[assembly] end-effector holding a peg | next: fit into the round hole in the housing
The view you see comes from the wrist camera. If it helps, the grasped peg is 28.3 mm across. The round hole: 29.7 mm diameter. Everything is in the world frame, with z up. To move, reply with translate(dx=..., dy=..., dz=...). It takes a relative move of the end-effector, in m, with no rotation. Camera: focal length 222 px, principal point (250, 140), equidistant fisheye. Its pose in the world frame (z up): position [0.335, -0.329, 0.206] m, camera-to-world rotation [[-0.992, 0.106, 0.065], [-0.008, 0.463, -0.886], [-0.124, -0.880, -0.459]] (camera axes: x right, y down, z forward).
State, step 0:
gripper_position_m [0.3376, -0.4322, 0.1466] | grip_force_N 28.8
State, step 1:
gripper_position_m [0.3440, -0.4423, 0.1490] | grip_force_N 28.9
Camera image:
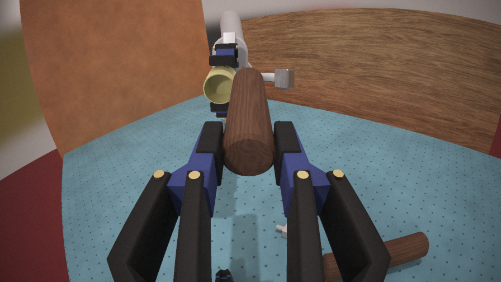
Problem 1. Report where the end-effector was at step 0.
[0.3376, -0.4322, 0.1466]
